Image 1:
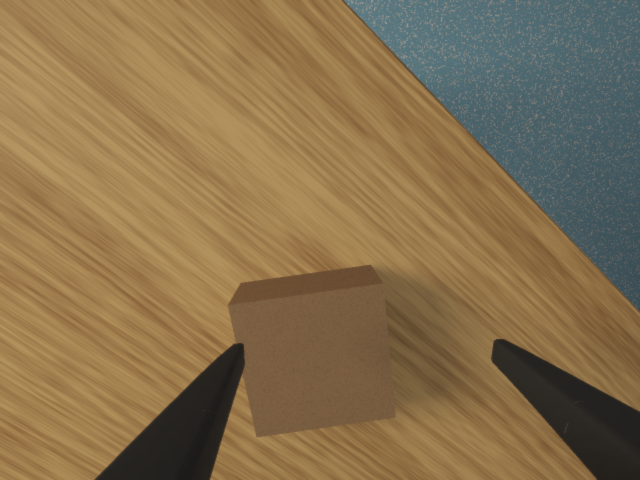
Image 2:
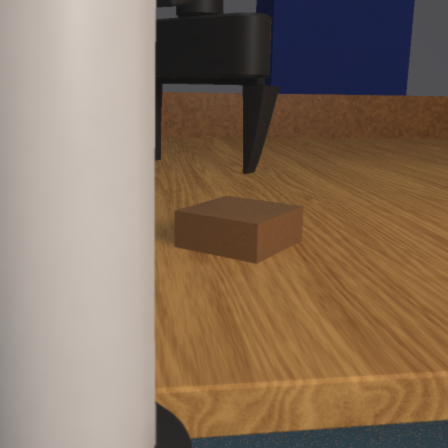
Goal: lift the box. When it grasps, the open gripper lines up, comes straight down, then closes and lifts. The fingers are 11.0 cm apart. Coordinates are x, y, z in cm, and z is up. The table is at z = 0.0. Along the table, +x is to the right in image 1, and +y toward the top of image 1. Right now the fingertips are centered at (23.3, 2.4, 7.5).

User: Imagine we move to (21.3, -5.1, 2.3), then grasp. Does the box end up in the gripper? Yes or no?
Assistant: Yes

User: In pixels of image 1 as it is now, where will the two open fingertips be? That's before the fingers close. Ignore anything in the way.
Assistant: (235, 412) and (403, 408)

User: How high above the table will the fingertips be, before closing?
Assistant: 2.3 cm

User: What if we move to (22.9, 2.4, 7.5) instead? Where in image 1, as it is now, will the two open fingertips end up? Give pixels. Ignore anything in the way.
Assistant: (236, 354) and (484, 350)

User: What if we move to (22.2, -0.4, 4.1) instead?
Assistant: (240, 364) and (435, 360)

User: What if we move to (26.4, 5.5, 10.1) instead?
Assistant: (318, 316) and (633, 312)

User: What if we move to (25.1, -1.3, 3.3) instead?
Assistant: (293, 368) and (475, 364)

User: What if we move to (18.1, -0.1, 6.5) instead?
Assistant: (142, 391) and (371, 386)

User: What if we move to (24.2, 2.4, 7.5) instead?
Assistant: (266, 353) and (513, 349)

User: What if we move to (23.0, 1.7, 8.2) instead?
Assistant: (235, 379) and (492, 374)
